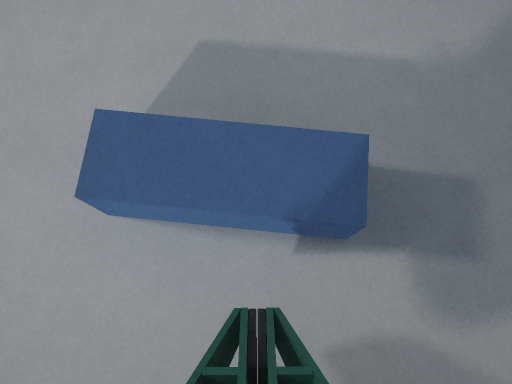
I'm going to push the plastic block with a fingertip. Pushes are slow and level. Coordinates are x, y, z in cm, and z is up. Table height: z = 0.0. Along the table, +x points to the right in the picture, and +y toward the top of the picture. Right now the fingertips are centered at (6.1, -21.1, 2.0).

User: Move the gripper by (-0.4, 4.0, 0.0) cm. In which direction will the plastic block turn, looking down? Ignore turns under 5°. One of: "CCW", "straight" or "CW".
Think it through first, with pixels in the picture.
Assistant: The push goes from (257, 322) to (242, 179).
In the picture, it goes mostly up.
The center of mass is at (228, 178). Projected to the push's height, it's at (226, 170).
The push's line passes right of the center of mass.
Pushing up, right of the center of mass, turns it counterclockwise.
Answer: CCW
